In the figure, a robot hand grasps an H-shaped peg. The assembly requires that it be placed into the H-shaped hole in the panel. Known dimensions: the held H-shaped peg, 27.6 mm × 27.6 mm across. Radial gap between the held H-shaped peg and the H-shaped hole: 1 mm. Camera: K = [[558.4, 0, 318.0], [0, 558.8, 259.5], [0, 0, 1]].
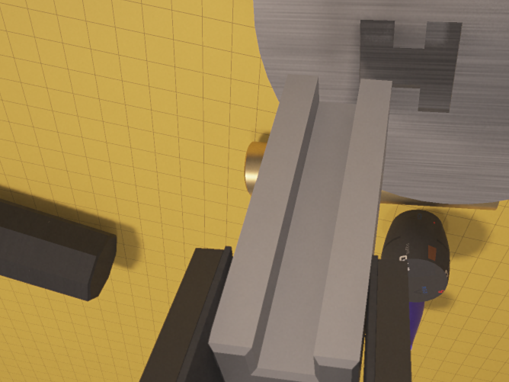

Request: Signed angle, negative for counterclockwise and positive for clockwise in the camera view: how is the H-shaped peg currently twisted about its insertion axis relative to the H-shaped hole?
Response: 2°
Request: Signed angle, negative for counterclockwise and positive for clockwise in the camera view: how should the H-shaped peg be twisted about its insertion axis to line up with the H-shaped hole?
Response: -2°
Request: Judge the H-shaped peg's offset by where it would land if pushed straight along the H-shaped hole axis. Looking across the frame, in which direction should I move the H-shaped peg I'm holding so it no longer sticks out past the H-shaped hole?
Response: To the right.
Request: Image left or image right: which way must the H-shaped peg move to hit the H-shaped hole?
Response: Image right
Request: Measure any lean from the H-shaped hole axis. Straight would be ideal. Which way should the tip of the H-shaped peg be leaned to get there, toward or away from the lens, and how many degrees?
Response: Away from the lens, 7°
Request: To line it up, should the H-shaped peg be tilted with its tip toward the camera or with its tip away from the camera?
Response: Tilt it 7° with its tip away from the camera.
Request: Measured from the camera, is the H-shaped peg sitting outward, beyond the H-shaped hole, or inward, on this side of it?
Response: Outward
